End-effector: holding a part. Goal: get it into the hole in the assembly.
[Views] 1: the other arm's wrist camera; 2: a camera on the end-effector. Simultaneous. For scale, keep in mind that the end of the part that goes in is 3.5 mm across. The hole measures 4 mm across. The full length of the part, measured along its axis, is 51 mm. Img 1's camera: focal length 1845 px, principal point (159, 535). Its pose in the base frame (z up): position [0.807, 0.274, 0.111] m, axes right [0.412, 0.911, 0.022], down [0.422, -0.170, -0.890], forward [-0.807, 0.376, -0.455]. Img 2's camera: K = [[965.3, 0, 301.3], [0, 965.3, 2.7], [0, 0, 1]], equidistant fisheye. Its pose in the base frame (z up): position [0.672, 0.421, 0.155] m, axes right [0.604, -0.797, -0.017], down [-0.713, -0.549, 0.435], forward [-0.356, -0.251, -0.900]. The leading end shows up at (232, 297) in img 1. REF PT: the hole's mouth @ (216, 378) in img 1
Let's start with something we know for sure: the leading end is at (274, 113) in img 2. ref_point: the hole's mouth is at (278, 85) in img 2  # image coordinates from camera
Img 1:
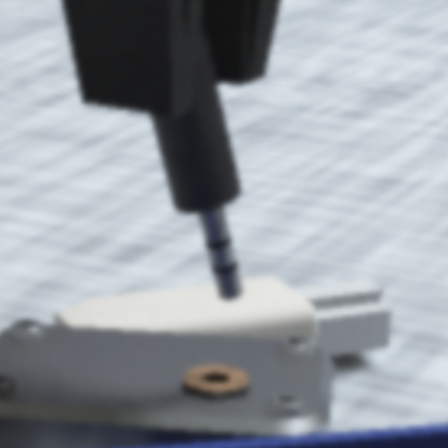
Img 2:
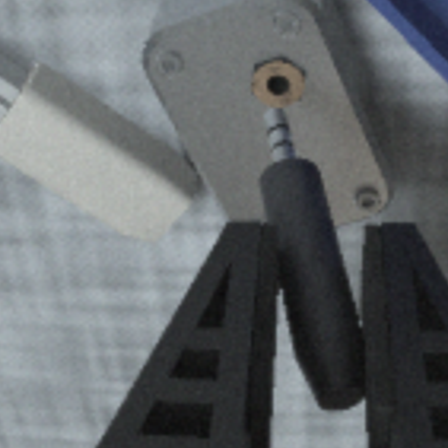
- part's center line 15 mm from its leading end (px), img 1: (205, 191)
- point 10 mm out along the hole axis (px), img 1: (219, 307)
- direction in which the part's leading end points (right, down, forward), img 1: [0.24, 0.83, 0.51]
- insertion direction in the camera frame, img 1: [-0.02, 0.89, 0.46]
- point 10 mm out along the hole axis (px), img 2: (275, 117)
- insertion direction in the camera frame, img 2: [0.02, -0.44, 0.90]
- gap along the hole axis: 11.6 mm
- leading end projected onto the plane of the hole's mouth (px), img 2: (277, 75)
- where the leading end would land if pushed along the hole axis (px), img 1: (228, 380)

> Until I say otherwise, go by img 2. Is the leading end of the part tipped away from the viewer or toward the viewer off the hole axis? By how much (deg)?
toward, 10°

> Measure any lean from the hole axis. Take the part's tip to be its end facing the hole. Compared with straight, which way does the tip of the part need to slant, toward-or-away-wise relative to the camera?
Away from the camera

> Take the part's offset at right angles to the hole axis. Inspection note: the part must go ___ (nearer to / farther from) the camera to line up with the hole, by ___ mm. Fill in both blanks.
Farther from, 1.8 mm

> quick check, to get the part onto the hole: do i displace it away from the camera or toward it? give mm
away from the camera, 1.8 mm

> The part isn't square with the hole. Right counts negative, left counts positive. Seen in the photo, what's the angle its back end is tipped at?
-12°

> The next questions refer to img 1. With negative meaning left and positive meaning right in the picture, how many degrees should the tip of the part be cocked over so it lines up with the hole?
-15°
